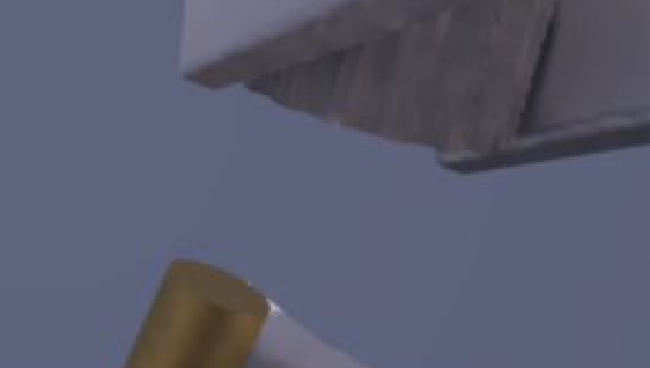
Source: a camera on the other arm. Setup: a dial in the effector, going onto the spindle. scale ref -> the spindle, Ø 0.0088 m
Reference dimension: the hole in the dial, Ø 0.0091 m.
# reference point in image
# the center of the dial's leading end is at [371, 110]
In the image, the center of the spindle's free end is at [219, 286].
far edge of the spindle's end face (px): [227, 271]
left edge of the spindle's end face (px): [169, 263]
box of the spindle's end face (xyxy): [169, 259, 270, 315]
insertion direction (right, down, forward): [-0.37, 0.89, 0.25]
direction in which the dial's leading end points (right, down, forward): [-0.23, 0.95, 0.20]
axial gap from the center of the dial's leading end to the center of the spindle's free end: 17.2 mm
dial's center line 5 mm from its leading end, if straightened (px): [397, 53]
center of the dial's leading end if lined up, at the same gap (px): [307, 94]
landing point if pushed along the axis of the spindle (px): [283, 297]
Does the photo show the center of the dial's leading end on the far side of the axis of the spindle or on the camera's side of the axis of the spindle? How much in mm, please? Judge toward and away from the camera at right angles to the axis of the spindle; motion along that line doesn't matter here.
far side, 4.6 mm
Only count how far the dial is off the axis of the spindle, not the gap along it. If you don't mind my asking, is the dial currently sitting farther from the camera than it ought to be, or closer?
farther
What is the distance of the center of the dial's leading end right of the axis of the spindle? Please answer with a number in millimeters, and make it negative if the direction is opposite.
5.0
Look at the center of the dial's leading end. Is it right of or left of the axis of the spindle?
right
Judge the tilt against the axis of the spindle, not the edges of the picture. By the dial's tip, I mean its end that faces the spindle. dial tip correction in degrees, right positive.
-9.1
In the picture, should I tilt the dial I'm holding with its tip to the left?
Yes
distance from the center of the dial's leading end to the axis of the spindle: 6.8 mm
